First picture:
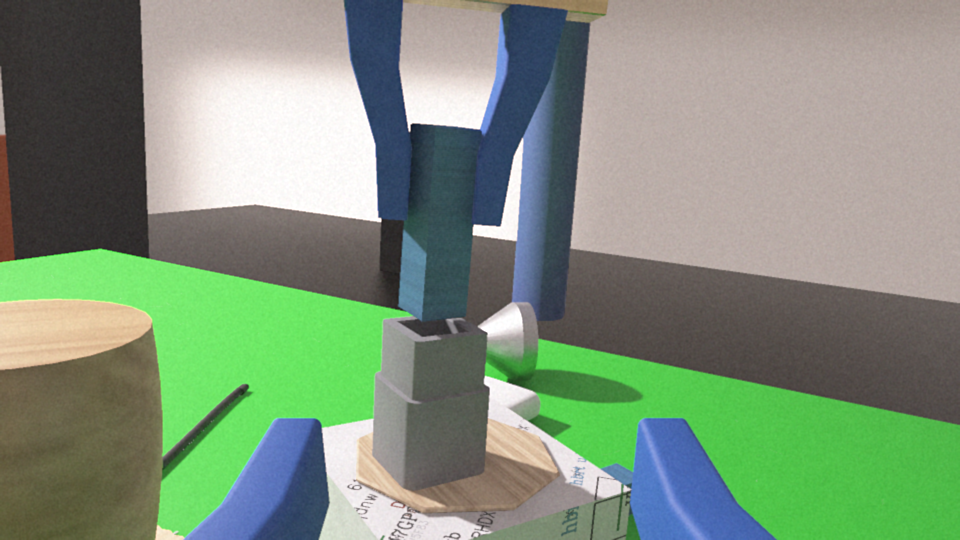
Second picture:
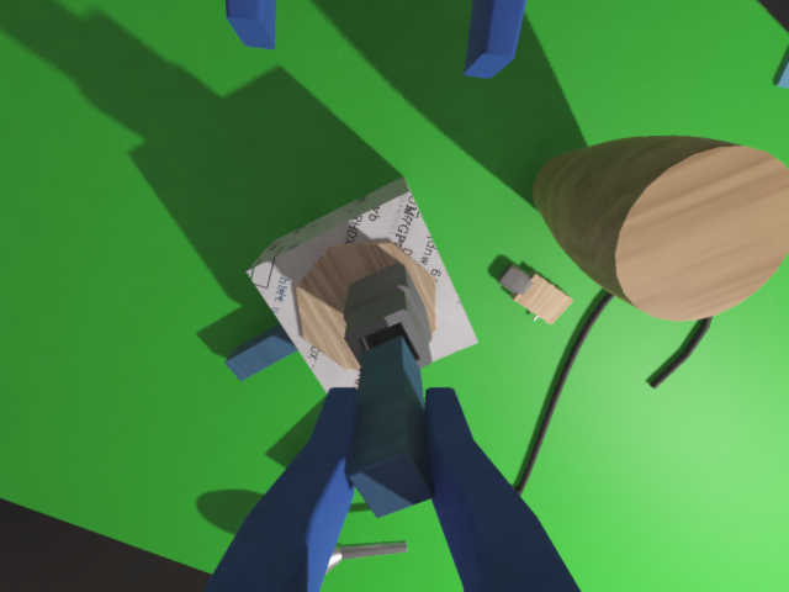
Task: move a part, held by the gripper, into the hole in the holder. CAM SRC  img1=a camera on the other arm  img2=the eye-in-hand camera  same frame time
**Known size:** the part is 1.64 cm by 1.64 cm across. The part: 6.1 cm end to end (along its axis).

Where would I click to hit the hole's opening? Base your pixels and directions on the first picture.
(434, 326)

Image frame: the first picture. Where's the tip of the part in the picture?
(431, 312)

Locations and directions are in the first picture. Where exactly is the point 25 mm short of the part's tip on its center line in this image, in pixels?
(437, 238)

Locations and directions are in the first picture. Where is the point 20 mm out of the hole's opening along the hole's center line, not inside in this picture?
(437, 266)

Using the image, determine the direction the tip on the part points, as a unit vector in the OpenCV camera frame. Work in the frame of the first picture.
[-0.09, 0.97, 0.22]

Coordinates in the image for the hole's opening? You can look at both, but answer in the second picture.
(388, 349)

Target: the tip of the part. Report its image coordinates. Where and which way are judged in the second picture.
(391, 360)

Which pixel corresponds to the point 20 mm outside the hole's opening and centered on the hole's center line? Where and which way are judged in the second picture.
(389, 379)

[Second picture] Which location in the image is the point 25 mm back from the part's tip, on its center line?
(391, 399)

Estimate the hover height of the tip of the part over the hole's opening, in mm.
3.8

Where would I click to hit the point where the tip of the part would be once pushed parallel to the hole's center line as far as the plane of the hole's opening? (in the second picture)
(391, 354)

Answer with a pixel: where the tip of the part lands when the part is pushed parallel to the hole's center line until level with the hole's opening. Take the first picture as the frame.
(431, 324)

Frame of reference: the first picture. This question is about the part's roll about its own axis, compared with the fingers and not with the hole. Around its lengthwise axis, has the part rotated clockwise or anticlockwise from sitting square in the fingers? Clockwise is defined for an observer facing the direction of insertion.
anticlockwise

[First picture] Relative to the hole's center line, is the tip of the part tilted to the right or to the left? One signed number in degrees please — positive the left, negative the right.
1

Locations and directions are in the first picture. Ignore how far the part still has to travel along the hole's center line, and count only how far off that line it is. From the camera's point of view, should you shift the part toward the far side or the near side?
The near side

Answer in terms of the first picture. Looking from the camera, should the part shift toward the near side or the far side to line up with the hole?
Near side

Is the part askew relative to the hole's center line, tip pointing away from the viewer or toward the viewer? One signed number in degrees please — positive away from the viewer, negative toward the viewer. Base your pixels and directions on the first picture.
1

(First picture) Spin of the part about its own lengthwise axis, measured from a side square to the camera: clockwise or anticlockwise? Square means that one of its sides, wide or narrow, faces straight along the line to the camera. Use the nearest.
anticlockwise
